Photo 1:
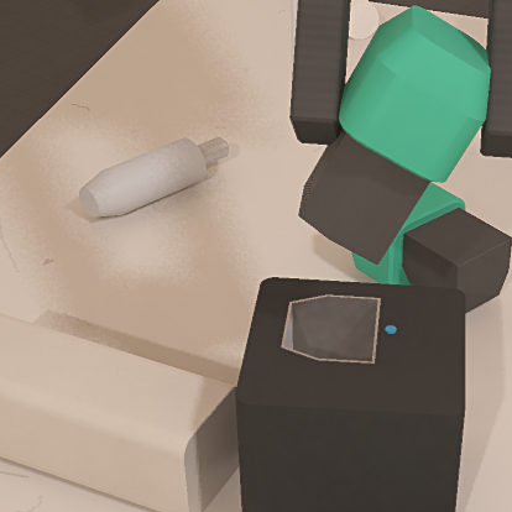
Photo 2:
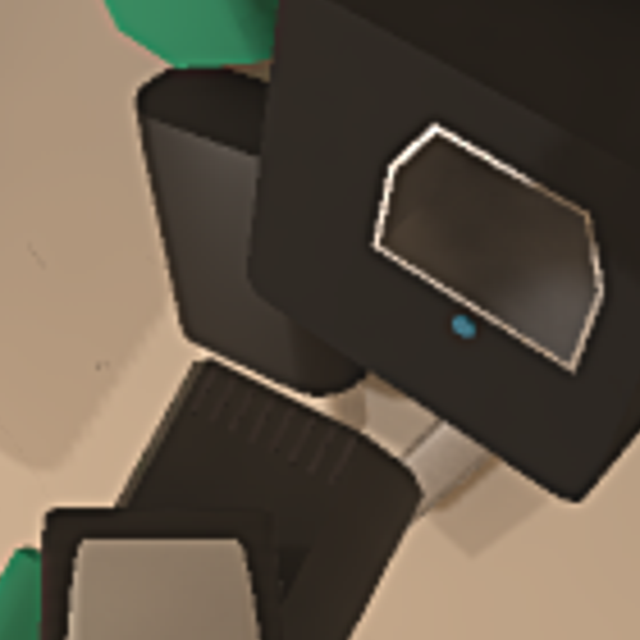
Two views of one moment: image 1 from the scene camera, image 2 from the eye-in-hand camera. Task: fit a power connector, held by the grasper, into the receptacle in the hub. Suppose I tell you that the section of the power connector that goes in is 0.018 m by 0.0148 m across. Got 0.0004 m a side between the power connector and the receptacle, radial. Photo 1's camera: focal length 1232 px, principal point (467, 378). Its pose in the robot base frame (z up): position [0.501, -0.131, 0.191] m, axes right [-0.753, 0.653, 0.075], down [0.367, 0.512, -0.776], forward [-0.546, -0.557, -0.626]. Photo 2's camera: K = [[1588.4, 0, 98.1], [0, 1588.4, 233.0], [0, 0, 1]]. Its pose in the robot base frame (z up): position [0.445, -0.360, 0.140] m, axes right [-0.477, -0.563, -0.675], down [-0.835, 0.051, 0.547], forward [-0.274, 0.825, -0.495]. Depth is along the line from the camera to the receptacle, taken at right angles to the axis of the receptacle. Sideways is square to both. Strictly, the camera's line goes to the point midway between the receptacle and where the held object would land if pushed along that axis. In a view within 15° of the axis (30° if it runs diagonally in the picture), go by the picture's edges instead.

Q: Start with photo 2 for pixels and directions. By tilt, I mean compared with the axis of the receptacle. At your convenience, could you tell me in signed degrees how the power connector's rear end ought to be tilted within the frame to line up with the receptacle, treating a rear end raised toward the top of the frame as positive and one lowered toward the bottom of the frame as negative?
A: +17°

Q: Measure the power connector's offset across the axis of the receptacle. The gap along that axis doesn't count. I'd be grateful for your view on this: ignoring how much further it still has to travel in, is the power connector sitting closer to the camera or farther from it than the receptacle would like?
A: farther

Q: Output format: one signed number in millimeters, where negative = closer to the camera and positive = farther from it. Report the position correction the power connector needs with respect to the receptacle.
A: -1.5

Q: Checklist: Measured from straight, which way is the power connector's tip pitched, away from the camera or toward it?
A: The tip is pitched 24° toward the camera.
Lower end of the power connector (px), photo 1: (339, 222)
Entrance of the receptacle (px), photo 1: (331, 327)
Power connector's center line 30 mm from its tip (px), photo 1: (431, 70)
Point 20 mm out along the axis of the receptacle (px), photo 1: (332, 232)
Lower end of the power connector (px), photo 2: (304, 417)
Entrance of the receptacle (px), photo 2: (489, 240)
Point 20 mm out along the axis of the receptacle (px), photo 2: (336, 392)
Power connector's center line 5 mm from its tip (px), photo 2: (272, 478)
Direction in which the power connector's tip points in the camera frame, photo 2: [0.49, -0.86, 0.15]
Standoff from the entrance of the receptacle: 22.5 mm
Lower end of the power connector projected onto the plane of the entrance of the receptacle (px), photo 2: (477, 246)
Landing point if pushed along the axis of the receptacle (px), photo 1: (338, 330)

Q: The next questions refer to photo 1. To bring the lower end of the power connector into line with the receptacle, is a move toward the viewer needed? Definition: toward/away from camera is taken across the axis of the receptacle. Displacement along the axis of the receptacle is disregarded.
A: No

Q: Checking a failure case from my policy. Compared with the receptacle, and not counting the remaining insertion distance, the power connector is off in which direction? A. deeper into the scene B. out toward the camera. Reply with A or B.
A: B
